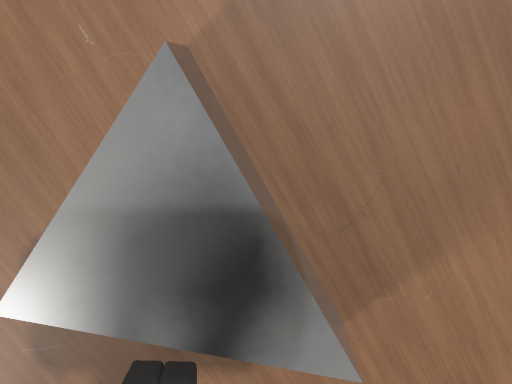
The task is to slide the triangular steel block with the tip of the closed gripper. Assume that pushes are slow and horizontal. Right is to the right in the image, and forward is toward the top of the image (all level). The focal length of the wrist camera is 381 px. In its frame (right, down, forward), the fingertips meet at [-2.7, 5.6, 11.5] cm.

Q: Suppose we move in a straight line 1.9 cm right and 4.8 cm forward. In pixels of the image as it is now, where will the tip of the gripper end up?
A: [223, 231]

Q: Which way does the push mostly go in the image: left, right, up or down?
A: up

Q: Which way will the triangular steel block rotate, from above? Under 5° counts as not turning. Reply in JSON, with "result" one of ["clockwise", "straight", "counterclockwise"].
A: {"result": "counterclockwise"}
